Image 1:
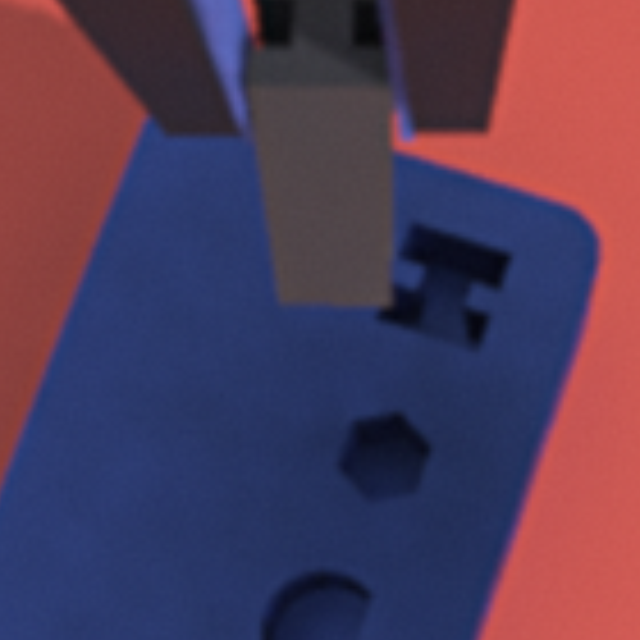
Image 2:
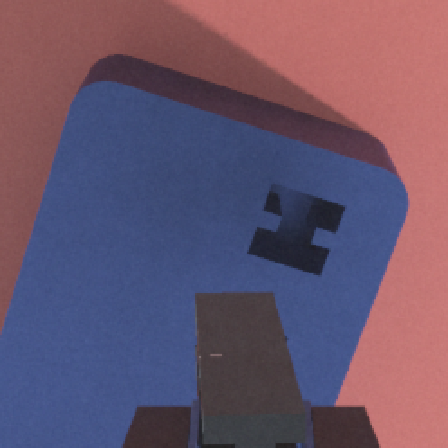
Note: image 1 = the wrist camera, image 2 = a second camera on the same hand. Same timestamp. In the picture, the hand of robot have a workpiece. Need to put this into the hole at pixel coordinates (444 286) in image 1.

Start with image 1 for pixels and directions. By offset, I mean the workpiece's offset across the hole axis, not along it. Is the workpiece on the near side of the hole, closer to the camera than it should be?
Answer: Yes
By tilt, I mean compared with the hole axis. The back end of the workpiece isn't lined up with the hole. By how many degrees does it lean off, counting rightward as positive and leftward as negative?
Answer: +3°
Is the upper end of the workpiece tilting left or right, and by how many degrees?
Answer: Right, 3 degrees
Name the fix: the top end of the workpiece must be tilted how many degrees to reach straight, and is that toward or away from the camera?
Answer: 3 degrees toward the camera
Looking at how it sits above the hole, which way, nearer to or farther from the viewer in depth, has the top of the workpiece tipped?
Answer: Away from the viewer
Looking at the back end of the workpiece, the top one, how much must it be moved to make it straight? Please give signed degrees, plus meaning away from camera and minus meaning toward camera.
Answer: -3°
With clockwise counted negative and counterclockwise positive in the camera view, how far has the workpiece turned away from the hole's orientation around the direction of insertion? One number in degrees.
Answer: +19°
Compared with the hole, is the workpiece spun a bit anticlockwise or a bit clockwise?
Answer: anticlockwise
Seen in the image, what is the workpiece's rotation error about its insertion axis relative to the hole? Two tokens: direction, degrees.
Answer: anticlockwise 19
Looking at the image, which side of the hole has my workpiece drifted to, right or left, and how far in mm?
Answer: Left, 9.7 mm
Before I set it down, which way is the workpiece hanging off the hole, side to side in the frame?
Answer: Left
